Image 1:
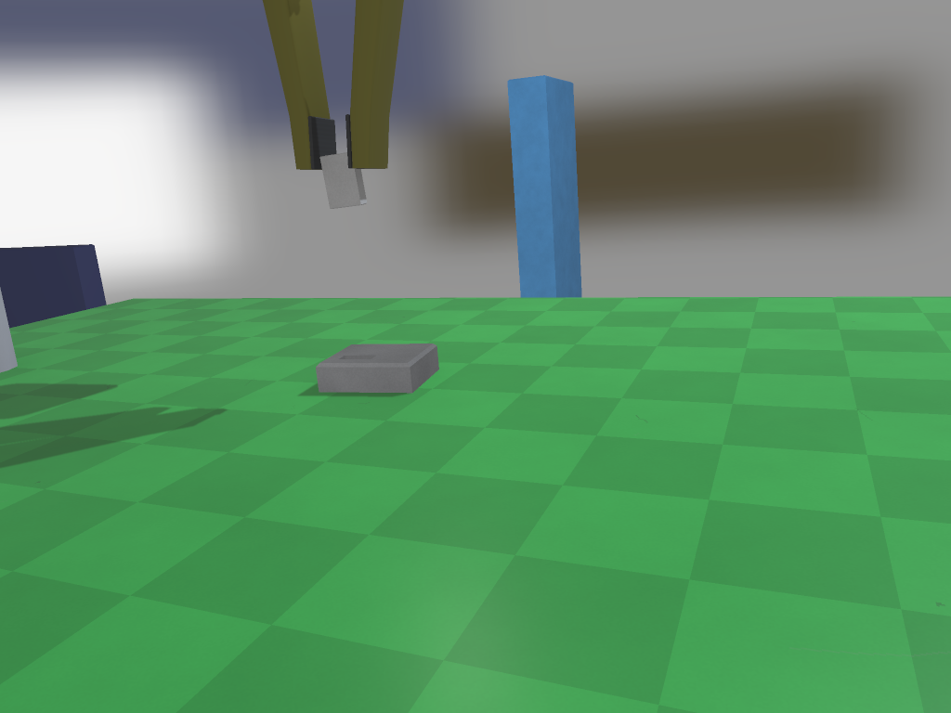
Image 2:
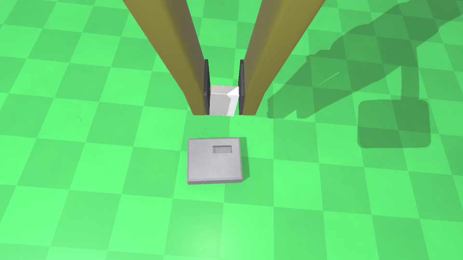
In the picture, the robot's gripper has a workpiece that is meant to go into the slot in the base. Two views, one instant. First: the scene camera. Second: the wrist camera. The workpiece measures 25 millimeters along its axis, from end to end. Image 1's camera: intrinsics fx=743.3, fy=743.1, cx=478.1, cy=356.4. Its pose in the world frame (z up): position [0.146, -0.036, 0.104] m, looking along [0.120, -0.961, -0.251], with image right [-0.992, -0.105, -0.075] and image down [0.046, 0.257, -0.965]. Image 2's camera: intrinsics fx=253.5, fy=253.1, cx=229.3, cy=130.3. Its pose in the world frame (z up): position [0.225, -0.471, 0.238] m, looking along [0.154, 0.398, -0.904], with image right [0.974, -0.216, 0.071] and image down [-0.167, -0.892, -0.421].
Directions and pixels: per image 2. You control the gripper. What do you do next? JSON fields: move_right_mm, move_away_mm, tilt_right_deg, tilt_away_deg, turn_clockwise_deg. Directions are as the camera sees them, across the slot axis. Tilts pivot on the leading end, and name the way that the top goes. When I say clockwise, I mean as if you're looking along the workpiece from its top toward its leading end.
{"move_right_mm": 4.1, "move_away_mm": 1.7, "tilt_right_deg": -3, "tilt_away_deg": -3, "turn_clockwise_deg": -3}
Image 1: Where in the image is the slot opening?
(357,357)
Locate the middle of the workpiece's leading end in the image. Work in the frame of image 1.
(348,206)
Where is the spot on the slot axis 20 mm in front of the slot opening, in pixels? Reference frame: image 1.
(352,318)
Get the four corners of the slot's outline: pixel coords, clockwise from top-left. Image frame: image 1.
(338,359), (344,355), (376,355), (370,359)
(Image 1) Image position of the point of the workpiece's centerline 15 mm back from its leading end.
(342,174)
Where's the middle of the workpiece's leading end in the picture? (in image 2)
(221,111)
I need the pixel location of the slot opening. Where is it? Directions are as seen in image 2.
(222,149)
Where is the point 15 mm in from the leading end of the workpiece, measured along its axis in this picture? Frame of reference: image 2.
(223,99)
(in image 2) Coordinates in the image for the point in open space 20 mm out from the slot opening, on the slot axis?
(223,141)
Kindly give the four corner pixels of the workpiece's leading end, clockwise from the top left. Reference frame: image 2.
(208,106), (233,108), (233,116), (208,115)
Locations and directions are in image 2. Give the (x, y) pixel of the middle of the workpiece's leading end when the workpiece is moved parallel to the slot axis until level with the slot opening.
(217,150)
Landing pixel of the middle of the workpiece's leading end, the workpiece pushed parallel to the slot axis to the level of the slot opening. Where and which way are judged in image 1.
(366,356)
